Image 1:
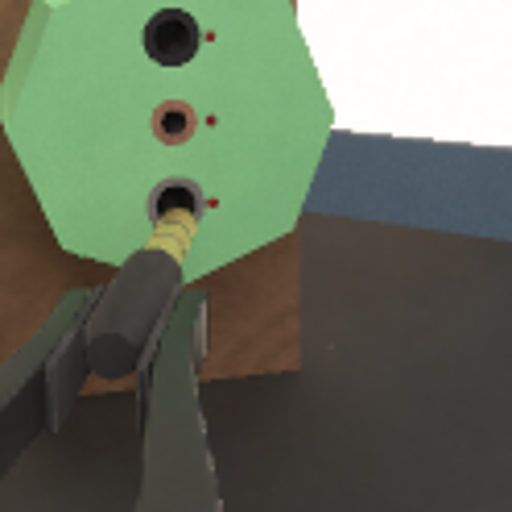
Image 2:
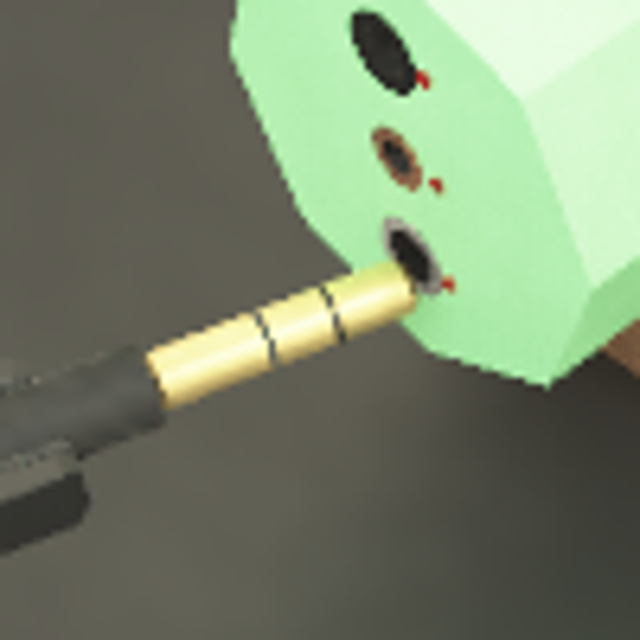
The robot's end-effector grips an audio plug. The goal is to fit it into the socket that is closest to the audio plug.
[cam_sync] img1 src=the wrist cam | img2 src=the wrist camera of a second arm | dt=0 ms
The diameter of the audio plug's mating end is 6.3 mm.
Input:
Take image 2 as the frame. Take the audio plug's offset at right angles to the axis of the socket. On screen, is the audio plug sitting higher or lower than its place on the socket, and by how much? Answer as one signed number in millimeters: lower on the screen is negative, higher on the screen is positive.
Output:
-2.2 mm

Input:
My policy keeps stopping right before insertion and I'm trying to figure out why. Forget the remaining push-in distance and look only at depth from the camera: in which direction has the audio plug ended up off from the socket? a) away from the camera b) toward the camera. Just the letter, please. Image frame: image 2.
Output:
a

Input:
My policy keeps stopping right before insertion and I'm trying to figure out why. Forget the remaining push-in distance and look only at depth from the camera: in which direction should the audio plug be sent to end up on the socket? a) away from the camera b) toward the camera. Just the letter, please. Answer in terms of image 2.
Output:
b

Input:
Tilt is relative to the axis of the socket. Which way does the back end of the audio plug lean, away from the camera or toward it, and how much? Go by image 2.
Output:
Away from the camera, 12.7 degrees.

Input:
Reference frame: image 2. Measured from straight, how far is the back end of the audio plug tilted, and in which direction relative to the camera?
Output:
12.7°, away from the camera

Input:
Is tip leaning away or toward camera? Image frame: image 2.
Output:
toward

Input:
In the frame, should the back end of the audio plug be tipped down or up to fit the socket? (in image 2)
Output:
down

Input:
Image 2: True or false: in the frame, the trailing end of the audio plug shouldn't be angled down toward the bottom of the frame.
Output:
False

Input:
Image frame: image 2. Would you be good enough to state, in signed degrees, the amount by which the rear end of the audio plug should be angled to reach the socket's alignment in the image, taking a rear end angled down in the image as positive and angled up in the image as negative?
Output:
+13.7°
